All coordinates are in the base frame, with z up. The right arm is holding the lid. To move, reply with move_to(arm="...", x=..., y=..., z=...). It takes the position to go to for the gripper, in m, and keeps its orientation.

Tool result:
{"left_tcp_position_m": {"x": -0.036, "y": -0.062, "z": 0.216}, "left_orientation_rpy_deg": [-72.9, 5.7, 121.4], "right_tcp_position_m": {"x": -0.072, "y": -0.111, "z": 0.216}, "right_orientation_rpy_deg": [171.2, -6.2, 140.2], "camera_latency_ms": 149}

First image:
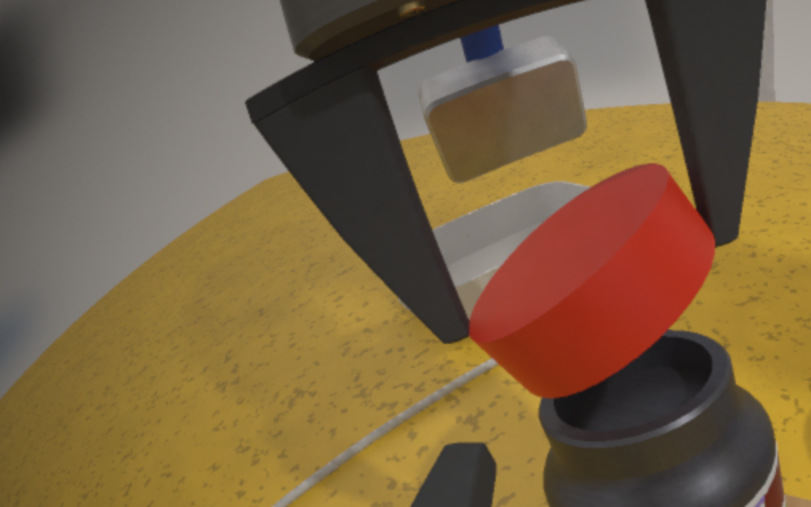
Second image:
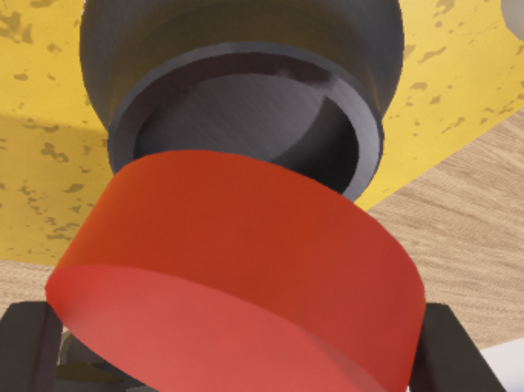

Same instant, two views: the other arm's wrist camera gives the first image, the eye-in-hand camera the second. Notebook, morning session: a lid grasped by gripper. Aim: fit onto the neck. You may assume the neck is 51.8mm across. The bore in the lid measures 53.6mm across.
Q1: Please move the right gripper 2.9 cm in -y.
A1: move_to(arm="right", x=-0.072, y=-0.140, z=0.216)
